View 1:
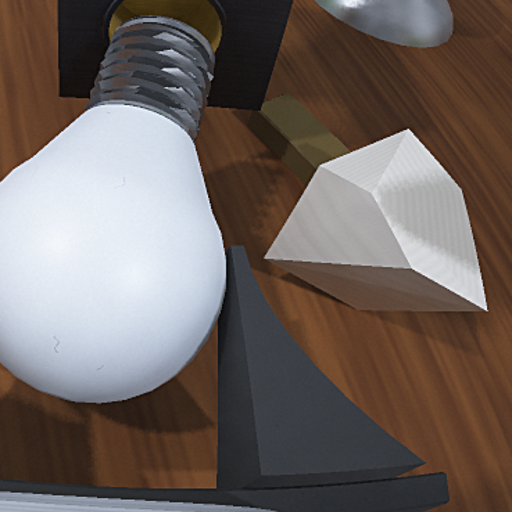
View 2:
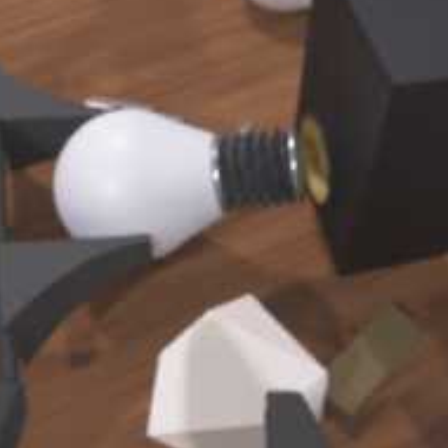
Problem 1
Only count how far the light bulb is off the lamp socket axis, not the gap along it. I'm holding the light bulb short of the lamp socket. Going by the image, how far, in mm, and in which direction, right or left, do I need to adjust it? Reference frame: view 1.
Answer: 0.6 mm, right

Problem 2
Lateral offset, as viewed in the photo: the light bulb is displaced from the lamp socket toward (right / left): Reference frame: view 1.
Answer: Left

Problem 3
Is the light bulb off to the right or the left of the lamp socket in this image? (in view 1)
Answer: The left

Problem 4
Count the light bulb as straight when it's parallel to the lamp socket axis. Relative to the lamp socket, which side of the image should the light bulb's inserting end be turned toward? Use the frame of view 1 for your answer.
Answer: Left

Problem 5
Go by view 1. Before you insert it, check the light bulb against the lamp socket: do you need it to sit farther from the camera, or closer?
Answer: Closer

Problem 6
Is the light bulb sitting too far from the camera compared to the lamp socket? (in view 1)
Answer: Yes

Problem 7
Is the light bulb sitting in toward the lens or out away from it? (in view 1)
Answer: out

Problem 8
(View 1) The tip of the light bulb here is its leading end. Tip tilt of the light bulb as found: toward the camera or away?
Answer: As found, the tip is tilted 12° toward the camera.
